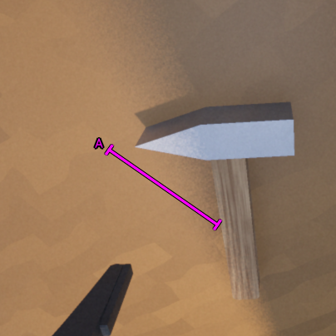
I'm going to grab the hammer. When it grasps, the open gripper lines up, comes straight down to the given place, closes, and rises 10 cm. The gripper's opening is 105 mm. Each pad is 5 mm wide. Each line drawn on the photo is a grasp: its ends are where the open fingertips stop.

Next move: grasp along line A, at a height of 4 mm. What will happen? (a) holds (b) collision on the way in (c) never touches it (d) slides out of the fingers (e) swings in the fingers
b
